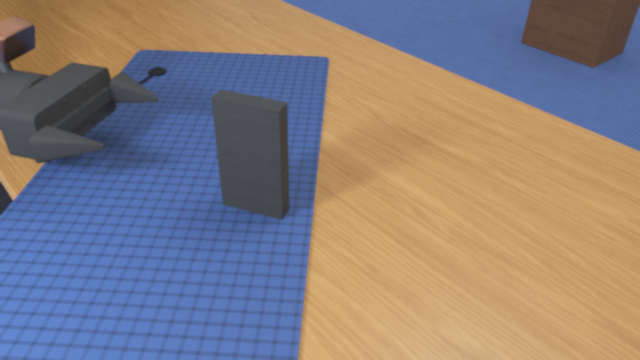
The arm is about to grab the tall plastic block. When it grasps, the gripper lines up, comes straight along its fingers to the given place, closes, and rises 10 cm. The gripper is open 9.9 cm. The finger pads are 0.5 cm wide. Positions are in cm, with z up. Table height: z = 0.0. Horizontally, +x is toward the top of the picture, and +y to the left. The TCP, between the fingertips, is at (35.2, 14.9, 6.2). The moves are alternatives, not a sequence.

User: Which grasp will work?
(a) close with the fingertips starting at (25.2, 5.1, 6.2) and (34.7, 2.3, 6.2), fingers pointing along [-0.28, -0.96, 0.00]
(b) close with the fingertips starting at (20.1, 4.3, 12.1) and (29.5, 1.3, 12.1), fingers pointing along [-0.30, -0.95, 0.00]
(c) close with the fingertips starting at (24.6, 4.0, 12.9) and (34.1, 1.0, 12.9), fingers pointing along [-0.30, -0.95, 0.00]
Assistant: (a)

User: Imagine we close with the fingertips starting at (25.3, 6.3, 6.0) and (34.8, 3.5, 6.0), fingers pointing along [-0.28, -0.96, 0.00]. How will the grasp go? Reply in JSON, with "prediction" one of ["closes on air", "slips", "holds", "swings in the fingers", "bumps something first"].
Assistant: {"prediction": "holds"}

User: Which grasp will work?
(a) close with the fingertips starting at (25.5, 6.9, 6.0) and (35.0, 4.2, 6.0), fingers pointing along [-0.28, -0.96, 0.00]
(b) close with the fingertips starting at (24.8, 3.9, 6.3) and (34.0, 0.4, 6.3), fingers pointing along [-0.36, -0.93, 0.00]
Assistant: (b)

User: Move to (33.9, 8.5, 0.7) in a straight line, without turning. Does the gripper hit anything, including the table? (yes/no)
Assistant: yes

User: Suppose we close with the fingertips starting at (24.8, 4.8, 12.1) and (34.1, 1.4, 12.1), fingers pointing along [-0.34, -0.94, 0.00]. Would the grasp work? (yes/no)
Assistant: yes

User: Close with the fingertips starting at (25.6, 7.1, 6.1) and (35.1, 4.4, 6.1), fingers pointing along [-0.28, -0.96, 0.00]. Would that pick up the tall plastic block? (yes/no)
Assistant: no

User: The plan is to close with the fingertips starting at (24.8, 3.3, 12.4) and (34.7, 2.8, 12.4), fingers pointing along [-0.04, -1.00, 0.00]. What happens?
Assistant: It slips out of the fingers as they lift.

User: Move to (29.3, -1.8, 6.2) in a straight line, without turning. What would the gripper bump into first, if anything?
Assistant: The tall plastic block
